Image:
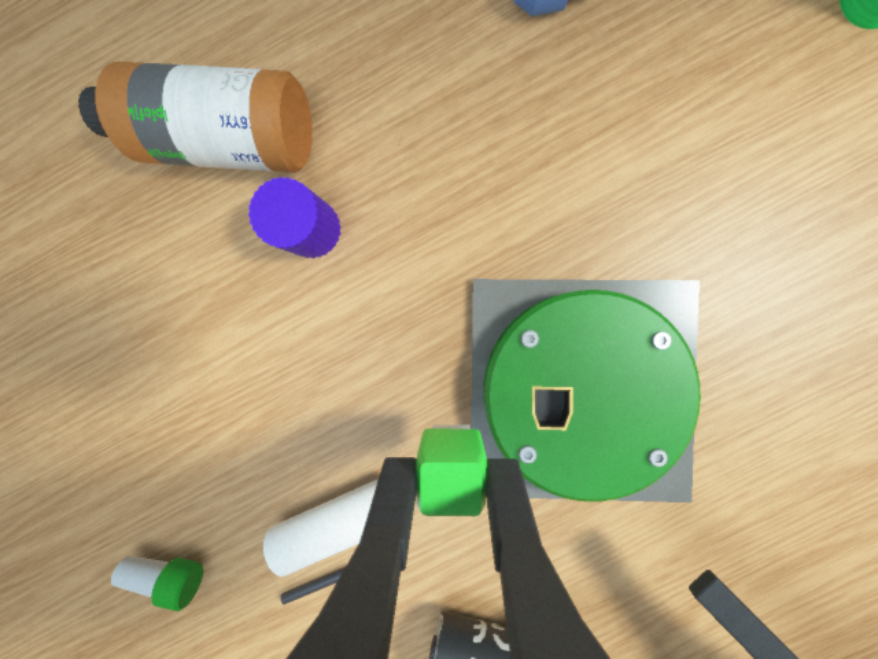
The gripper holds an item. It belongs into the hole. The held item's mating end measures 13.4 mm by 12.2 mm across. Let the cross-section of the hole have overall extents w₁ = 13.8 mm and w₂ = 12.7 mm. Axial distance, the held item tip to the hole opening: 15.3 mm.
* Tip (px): [451, 444]
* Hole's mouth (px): [552, 408]
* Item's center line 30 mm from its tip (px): [451, 479]
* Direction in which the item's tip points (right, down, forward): [0.00, -0.04, 1.00]
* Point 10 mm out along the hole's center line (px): [558, 414]
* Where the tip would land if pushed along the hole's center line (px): [452, 432]
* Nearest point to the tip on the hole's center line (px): [561, 418]
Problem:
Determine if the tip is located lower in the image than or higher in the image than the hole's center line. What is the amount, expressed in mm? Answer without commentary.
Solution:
Lower, 9 mm
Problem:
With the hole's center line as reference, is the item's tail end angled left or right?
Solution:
Right
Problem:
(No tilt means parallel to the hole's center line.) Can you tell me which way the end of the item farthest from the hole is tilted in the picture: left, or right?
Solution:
Right
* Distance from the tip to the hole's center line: 37 mm
